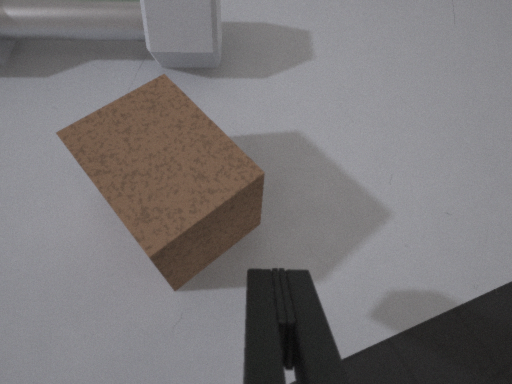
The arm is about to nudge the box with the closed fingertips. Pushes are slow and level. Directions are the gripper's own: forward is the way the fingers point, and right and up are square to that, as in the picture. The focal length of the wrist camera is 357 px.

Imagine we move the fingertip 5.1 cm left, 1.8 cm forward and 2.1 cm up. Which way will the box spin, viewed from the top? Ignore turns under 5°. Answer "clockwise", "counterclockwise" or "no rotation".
clockwise
